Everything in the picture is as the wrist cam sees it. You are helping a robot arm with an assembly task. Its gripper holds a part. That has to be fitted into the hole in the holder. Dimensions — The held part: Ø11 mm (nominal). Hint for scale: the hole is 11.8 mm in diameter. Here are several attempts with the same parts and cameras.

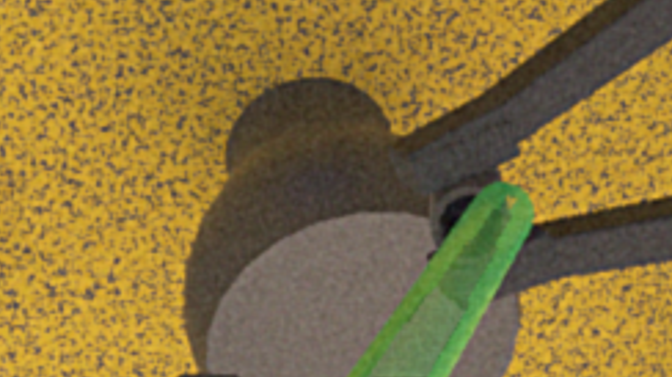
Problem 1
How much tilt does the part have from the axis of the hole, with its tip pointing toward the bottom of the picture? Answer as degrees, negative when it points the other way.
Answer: 0.1
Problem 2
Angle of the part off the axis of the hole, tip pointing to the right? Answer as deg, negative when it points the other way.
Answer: 10.9
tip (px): [503, 212]

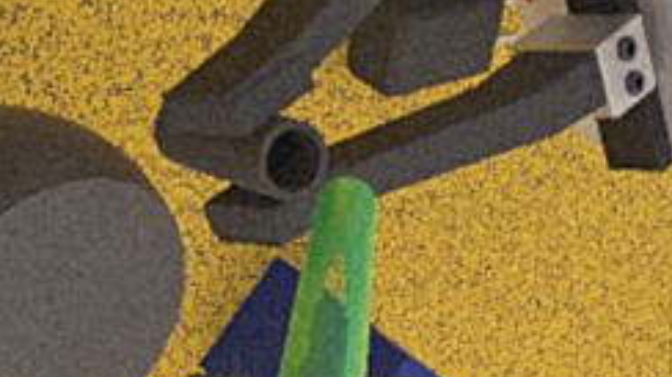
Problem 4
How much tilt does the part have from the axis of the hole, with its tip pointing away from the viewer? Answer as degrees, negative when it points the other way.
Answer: 31.8
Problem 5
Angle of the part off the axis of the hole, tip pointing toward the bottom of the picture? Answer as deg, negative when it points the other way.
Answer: -12.5
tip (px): [346, 208]

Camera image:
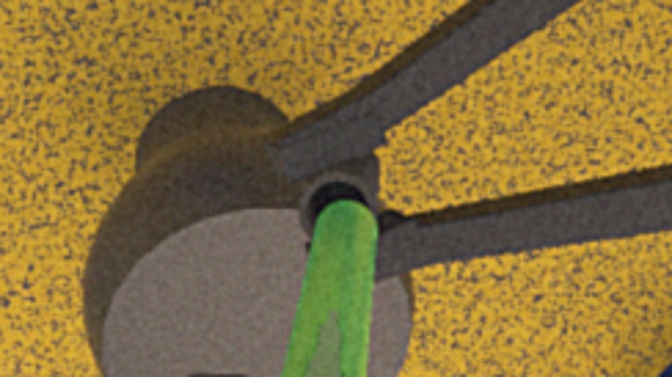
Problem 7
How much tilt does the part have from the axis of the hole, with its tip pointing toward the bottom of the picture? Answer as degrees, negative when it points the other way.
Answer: 0.0
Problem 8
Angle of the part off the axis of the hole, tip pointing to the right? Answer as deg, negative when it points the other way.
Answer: 0.0
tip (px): [346, 231]

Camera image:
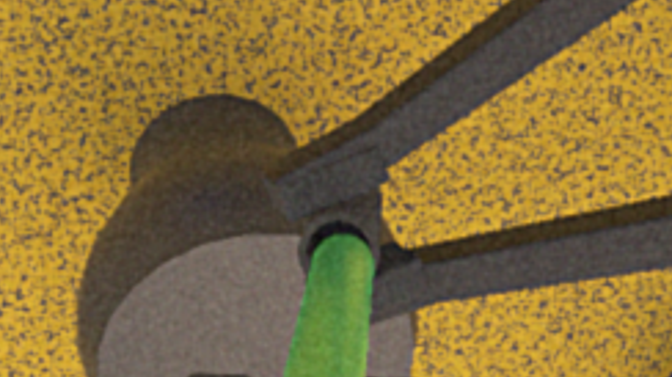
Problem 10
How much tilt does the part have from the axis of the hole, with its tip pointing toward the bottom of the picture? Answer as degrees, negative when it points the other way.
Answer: 4.4
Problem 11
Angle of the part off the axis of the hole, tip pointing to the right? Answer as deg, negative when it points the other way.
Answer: -0.3
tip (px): [342, 265]

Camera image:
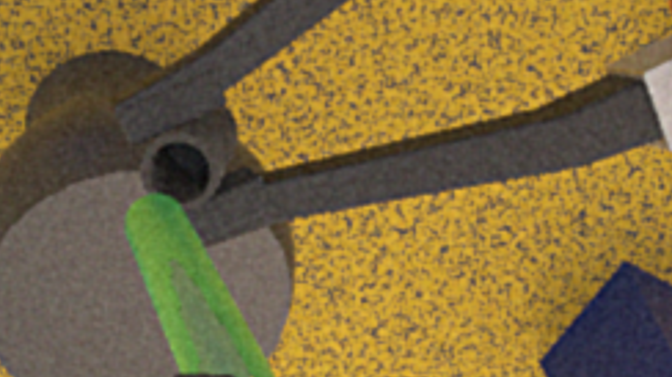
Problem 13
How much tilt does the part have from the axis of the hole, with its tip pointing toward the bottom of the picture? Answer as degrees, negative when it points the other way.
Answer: 0.6
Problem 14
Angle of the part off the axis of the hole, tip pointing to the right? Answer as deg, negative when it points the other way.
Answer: -13.2
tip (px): [155, 225]

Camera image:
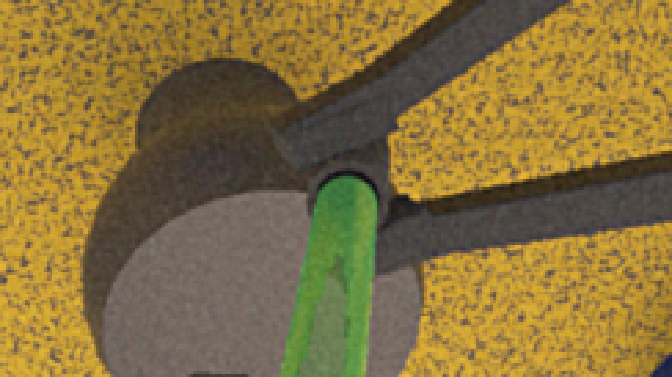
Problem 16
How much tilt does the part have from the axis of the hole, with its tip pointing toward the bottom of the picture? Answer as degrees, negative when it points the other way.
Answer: 0.0
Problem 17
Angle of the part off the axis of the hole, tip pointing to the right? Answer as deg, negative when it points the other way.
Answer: 0.0
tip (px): [346, 208]

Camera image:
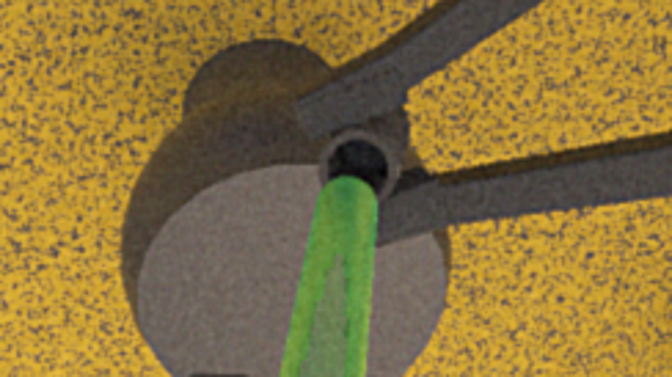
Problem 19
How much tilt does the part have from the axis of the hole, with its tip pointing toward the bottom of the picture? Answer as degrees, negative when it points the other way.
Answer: -0.1
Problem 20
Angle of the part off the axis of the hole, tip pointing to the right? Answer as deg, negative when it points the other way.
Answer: -3.4
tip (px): [346, 208]

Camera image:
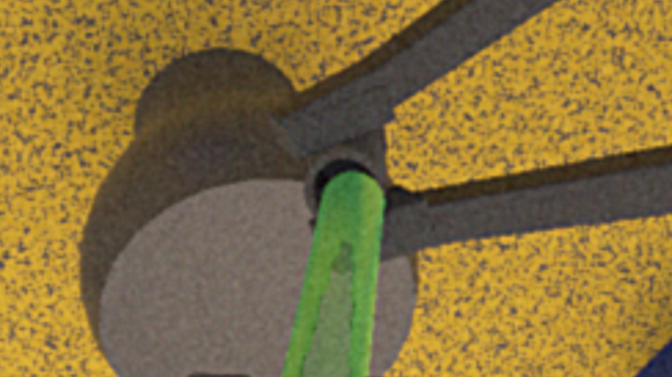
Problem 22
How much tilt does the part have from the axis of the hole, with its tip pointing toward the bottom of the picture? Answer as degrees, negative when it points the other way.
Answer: -0.3
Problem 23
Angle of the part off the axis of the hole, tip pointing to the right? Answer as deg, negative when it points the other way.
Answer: 0.4
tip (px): [353, 203]
